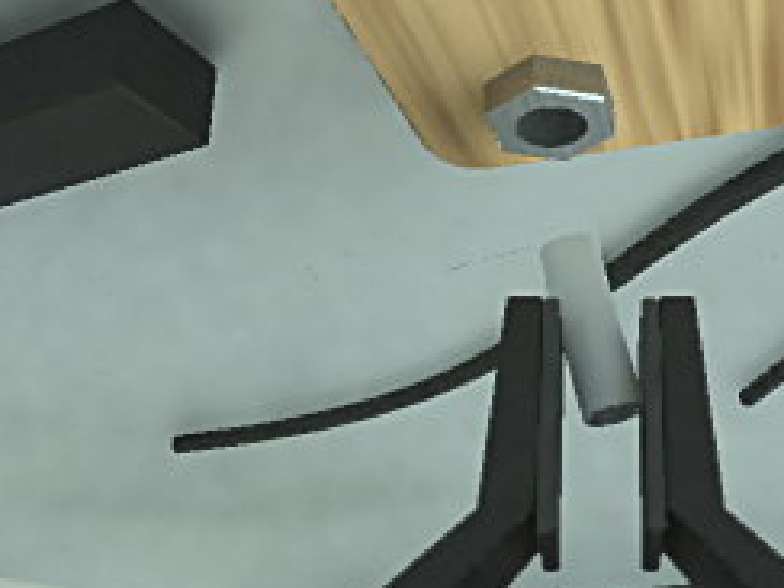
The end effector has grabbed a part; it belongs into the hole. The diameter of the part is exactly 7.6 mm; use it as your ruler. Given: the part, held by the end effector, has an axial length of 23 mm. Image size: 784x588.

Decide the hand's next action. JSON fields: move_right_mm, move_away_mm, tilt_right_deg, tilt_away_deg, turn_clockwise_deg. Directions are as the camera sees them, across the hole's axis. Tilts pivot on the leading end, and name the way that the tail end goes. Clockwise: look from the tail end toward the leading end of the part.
{"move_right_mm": -1.4, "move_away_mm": 2.4, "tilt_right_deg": -12, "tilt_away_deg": 0, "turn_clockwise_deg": 0}
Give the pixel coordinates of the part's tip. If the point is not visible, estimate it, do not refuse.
(566, 248)
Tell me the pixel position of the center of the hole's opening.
(551, 127)
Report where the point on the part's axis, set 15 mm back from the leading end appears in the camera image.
(597, 355)
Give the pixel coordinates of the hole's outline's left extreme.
(515, 129)
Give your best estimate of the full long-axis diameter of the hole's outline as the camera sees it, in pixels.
73
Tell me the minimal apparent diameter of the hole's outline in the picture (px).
40
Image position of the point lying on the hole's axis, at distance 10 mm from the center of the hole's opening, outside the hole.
(554, 191)
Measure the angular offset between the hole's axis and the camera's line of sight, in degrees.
57
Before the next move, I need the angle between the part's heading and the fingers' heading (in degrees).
17
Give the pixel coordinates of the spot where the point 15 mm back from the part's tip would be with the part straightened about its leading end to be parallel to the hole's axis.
(572, 358)
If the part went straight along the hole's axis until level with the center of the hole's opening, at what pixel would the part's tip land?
(560, 117)
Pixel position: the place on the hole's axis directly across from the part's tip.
(556, 257)
